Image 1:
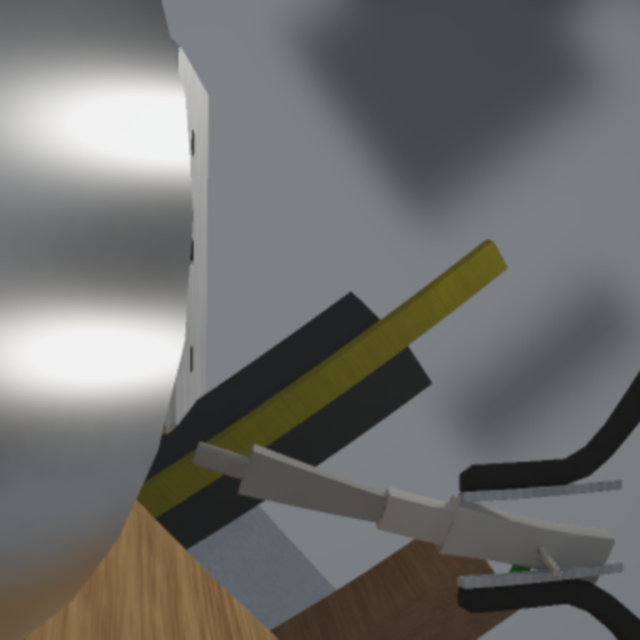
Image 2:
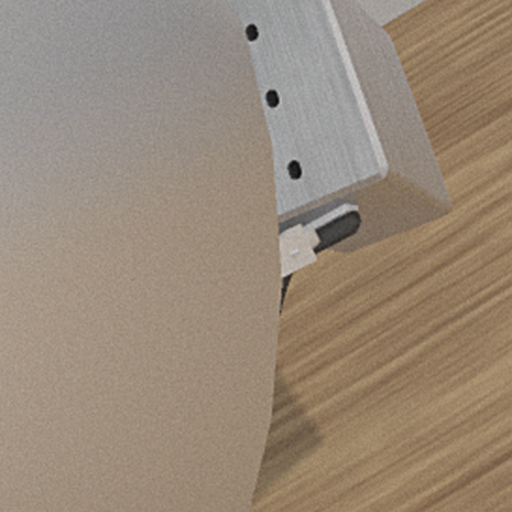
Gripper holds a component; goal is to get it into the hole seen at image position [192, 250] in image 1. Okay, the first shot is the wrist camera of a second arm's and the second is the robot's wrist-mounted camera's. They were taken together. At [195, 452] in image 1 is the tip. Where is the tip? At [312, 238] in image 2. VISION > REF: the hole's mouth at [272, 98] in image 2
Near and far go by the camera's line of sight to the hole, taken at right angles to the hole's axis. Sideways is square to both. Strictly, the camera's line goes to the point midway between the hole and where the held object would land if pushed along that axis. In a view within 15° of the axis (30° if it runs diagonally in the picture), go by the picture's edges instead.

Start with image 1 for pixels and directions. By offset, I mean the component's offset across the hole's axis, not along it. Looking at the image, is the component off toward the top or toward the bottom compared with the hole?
It's off toward the bottom of the image.

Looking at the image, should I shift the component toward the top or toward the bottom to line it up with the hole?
Shift it toward the top of the image.

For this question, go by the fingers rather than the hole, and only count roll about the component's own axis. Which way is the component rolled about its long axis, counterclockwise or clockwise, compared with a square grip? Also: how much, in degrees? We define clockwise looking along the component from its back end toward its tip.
22° counterclockwise

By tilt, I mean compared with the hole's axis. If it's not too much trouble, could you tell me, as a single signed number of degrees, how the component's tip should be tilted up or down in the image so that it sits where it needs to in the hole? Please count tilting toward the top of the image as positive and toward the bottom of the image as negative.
-17°

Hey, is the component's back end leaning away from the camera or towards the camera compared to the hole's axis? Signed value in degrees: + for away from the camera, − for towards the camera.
4

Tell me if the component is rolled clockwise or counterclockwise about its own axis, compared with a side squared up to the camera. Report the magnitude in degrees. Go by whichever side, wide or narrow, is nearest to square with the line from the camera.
Can't tell exactly from this view: somewhere between 7° clockwise and 26° counterclockwise. I'd look again from closer, or from another side.
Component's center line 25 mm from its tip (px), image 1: [350, 499]
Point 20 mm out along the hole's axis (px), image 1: [325, 251]
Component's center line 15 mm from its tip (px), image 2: [290, 252]
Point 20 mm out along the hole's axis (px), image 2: [224, 71]
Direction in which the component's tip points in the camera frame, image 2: [0.24, -0.21, 0.95]
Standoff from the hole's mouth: 0.7 mm
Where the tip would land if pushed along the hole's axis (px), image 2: [313, 238]
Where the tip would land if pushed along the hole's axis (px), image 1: [191, 452]

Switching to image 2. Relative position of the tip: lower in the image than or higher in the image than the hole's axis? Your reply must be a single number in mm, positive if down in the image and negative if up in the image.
22.7

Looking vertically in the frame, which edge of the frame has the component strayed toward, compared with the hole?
The bottom edge
